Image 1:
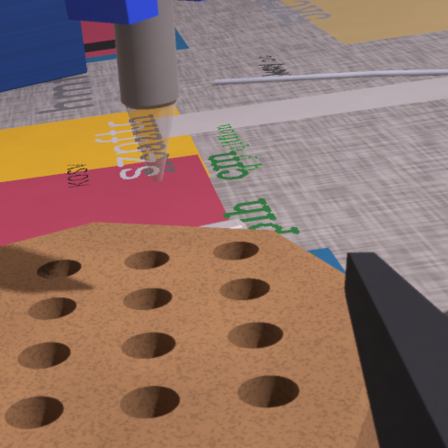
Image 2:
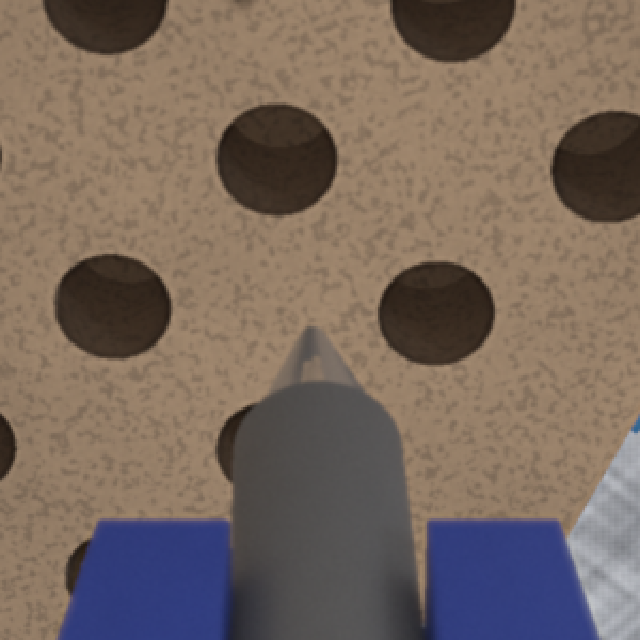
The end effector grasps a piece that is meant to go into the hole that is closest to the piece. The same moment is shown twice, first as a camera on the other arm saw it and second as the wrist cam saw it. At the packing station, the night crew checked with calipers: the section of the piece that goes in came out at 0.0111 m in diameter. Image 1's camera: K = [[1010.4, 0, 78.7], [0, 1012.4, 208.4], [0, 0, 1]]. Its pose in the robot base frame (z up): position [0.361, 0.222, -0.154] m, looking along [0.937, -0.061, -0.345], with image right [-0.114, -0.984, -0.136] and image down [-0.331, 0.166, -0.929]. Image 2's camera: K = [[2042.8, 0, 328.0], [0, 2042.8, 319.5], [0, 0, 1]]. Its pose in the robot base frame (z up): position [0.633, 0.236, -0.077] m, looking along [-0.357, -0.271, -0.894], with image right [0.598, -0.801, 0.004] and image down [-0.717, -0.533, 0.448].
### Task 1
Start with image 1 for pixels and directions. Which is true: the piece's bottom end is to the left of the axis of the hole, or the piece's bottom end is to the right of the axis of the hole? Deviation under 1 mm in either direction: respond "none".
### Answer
Right
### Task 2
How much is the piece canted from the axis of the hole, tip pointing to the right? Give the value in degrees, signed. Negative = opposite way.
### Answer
-1.6
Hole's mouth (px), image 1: (147,298)
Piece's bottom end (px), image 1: (157,180)
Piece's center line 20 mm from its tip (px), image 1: (149,92)
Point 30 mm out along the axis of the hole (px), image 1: (132,177)
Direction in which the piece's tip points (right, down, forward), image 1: [0.11, 0.93, 0.34]
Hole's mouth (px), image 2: (276,160)
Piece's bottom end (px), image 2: (312,337)
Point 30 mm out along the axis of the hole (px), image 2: (269,300)
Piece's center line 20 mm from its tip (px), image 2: (318,464)
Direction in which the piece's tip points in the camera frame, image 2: [-0.03, -0.46, 0.89]
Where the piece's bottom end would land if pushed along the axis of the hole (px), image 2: (313,200)
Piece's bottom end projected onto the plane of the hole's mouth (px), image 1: (170,297)
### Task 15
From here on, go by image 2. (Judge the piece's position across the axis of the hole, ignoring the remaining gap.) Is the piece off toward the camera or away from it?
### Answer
away
